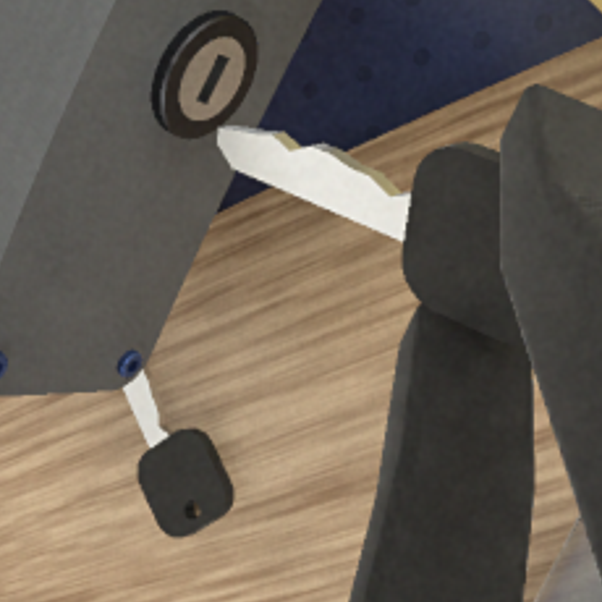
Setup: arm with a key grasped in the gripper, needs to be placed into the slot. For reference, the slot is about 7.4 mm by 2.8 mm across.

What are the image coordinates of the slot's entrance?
(212, 79)

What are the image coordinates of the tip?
(224, 134)

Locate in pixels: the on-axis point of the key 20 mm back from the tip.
(344, 183)

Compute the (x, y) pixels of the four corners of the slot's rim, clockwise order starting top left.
(218, 53), (229, 58), (206, 104), (195, 100)

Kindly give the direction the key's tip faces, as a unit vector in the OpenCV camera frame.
[-0.84, -0.37, 0.41]

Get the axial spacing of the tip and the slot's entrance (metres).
0.0141

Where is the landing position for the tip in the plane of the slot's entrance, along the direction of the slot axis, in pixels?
(151, 91)

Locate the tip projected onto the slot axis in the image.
(284, 119)

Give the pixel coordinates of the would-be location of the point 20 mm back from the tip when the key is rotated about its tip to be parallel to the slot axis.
(342, 204)

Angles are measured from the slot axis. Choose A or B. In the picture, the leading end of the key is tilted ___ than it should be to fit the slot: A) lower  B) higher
A

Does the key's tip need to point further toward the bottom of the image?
No

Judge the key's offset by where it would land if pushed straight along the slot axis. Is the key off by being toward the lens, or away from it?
Toward the lens, 10.3 mm.

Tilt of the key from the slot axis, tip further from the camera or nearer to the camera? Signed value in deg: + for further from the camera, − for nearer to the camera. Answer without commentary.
5

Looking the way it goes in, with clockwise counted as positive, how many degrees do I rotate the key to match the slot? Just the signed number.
+22
